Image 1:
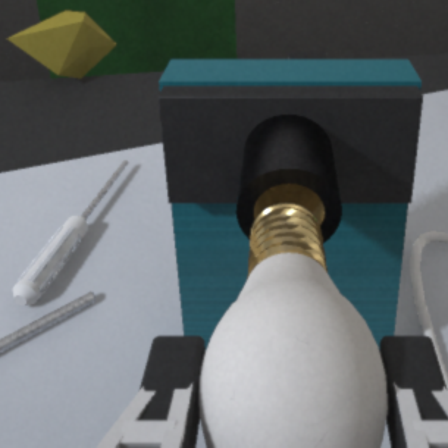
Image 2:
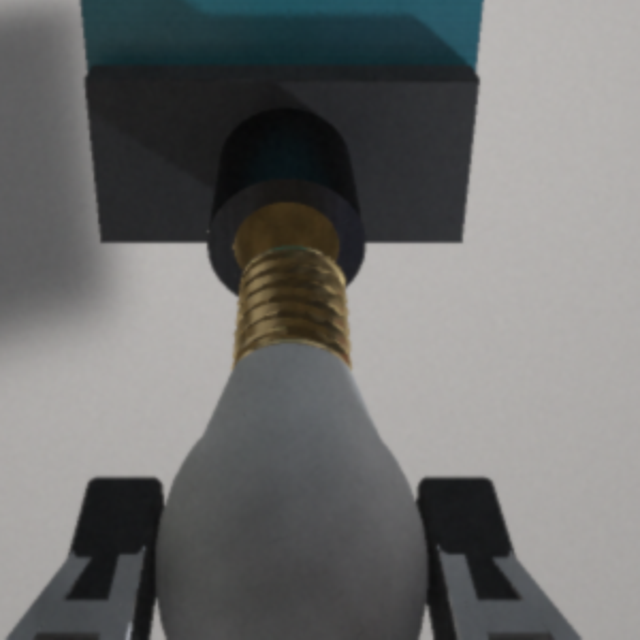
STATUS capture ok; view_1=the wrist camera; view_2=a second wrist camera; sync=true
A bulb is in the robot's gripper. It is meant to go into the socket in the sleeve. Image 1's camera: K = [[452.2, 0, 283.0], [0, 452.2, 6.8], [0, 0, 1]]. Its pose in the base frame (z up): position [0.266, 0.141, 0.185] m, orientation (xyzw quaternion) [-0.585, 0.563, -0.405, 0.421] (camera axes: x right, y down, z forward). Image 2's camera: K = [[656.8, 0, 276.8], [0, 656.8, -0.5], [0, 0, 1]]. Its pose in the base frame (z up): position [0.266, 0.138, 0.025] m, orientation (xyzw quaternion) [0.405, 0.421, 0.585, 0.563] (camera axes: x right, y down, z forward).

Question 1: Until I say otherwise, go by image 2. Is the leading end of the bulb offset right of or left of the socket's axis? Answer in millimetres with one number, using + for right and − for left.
0.8

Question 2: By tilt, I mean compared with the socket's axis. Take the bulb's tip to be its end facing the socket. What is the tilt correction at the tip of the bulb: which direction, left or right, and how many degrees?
Left, 2°

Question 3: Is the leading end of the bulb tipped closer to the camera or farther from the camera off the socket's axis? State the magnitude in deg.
8 deg closer

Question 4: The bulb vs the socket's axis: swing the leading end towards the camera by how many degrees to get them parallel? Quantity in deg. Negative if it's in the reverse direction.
-8

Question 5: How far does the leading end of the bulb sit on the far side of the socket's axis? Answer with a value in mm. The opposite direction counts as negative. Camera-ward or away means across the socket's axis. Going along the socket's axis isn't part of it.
0.8

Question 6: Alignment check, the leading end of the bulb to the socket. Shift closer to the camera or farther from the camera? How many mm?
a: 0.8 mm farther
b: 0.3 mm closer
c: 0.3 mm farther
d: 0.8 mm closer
d
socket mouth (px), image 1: (289, 212)
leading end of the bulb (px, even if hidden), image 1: (285, 232)
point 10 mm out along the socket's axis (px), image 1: (289, 245)
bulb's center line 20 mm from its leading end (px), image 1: (289, 302)
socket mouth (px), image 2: (286, 247)
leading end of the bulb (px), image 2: (292, 281)
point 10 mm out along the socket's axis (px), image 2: (287, 291)
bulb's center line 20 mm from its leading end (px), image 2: (291, 407)
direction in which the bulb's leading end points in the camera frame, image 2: [0.03, -0.44, 0.90]
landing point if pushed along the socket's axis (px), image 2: (291, 251)
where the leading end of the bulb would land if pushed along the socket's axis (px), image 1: (285, 210)
